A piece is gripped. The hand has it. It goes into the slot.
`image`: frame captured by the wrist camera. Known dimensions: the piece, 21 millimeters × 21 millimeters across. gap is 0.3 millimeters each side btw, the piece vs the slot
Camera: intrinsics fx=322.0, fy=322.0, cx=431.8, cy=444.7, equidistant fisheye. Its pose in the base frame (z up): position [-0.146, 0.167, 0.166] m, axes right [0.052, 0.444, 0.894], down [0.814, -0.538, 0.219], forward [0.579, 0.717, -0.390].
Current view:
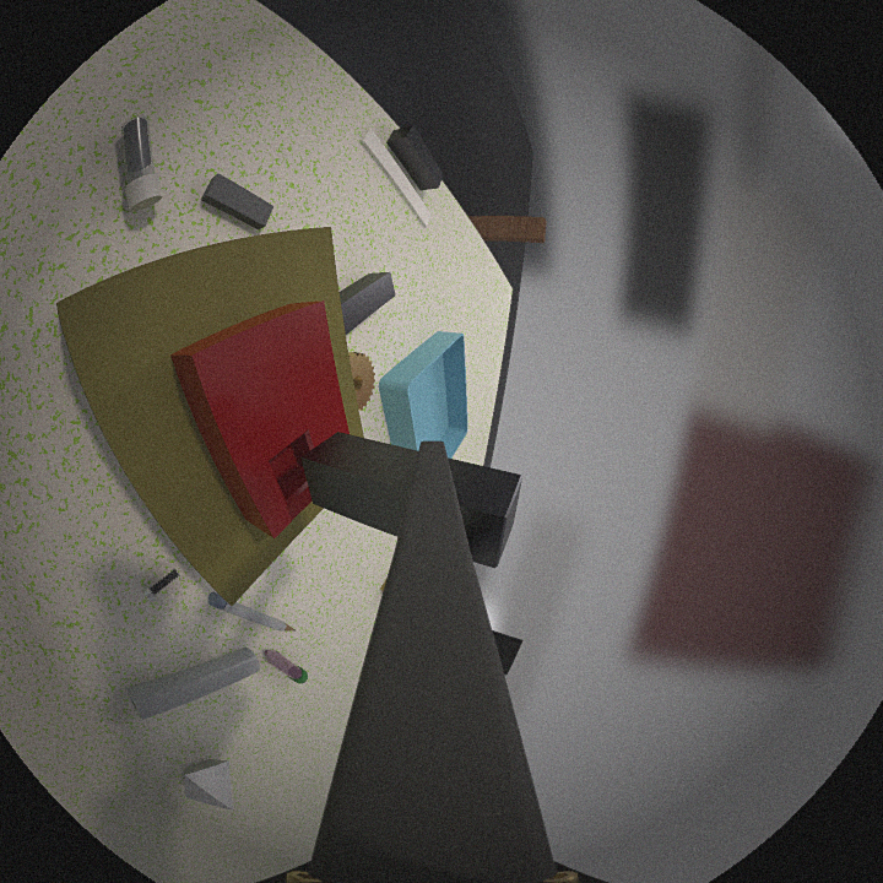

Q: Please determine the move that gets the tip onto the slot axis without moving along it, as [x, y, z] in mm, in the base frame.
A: [6.5, -0.3, 0.0]

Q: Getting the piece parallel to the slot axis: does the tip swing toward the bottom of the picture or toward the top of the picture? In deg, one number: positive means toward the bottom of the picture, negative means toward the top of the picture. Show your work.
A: Tip at (323, 467)
50 mm back along its center line: (443, 503)
If it were straight, that would be at (441, 507)
The difference has a component of 3.8 px toward the top of the picture
At about 3.15 px/mm, that's 3.8 / 3.15 = 1.2 mm
Its tail end leans asin(1.2 / 50) = 1° that way, so its tip points toward the bottom of the picture
=> -1

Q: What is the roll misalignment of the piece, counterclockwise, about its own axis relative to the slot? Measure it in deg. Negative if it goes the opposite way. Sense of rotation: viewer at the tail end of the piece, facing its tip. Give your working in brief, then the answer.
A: Across its tip, its midline runs from (319, 444) to (328, 487)
Matched to the slot, that would run from (317, 446) to (330, 485)
So it's rolled about 7° clockwise
=> -7

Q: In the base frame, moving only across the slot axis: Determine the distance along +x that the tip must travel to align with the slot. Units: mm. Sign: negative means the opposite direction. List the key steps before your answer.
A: Move toward the bottom of the picture ≈ 4.3 mm, along [0.63, -0.78, 0.00]
Move to the far side ≈ 4.8 mm, along [0.78, 0.63, 0.00]
x: 4.3 × 0.63 + 4.8 × 0.78 = 6.5 mm
=> 6.5

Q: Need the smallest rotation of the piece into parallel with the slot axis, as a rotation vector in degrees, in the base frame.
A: [2, 0, 0]

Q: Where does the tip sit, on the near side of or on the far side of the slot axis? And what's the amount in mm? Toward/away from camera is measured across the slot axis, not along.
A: near side, 4.8 mm

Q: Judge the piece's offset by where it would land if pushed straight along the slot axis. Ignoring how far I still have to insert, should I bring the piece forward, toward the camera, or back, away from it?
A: I should bring it back.
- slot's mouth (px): (297, 468)
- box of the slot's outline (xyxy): [271, 434, 319, 501]
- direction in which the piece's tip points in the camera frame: [-0.91, -0.20, 0.37]
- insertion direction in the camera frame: [-0.89, -0.22, 0.39]
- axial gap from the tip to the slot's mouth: 18.5 mm
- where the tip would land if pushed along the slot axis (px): (293, 455)
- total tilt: 2 degrees
